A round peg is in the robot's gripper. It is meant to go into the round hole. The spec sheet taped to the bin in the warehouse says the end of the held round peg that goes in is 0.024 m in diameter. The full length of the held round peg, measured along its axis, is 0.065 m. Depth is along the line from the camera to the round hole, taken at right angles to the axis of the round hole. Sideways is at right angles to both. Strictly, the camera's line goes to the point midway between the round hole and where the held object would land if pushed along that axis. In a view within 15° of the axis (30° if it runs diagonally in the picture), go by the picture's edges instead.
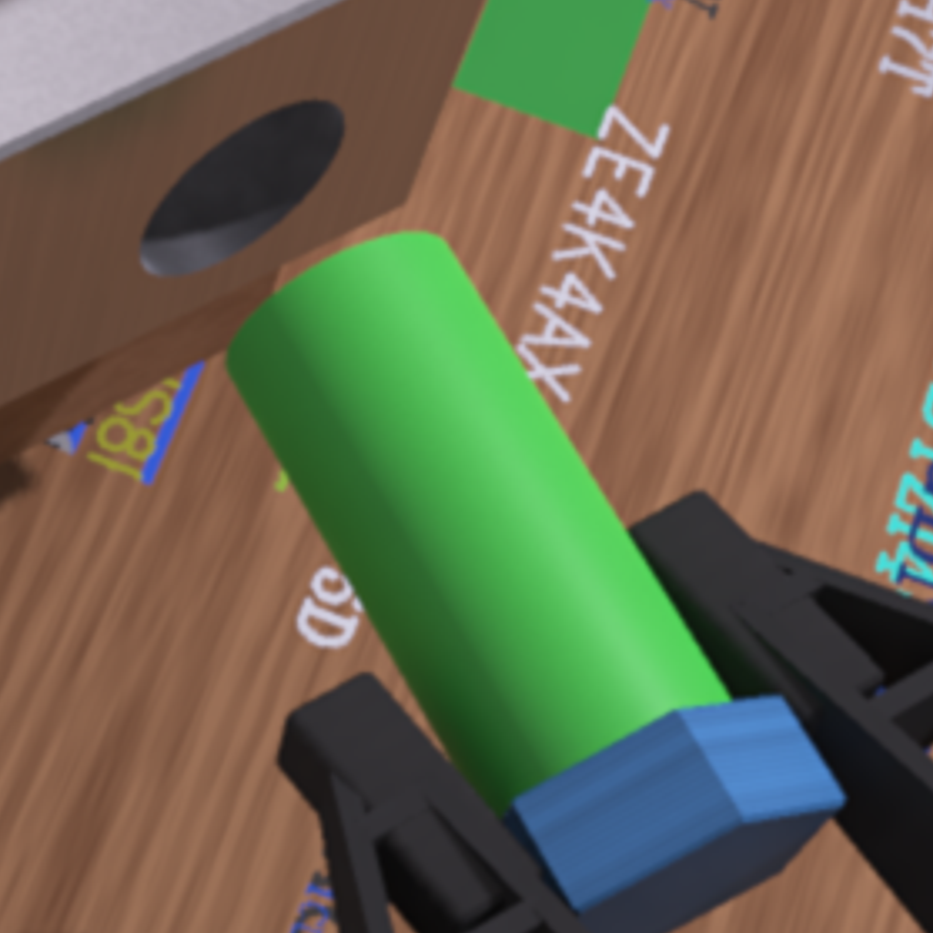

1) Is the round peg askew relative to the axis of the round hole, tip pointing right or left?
Right

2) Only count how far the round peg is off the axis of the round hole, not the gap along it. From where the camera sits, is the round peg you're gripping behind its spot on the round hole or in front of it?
In front

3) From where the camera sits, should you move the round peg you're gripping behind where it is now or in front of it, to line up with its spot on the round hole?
Behind
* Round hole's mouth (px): (242, 189)
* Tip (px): (337, 311)
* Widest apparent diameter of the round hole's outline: 251 px
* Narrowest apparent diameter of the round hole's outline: 100 px
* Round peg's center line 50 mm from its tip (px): (600, 751)
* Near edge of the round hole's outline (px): (210, 149)
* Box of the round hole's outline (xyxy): [139, 99, 344, 276]
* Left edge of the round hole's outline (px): (145, 268)
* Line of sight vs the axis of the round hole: 66.1°
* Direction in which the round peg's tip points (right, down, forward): [-0.39, -0.82, 0.41]
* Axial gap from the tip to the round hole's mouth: 19 mm
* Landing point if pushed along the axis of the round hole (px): (224, 173)
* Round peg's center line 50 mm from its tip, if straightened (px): (665, 715)
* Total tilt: 7.8°
